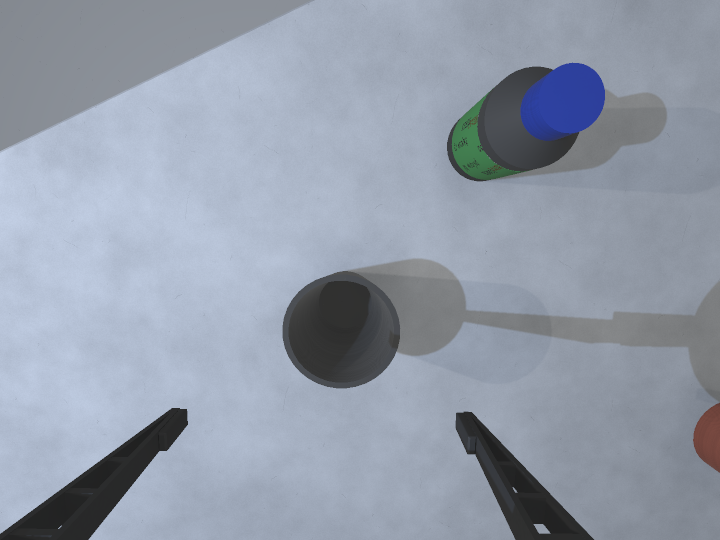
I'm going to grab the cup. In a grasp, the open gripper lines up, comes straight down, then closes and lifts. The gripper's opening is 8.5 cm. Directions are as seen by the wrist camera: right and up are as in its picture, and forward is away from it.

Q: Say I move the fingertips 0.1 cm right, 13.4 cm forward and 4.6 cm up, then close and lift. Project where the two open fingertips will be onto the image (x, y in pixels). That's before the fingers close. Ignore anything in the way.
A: (278, 271) and (407, 273)

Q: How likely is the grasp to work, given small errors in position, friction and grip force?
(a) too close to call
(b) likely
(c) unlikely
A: c

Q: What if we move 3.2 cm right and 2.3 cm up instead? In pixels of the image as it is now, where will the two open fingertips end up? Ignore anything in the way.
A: (290, 344) and (556, 348)

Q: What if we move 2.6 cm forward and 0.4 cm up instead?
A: (217, 380) and (439, 382)
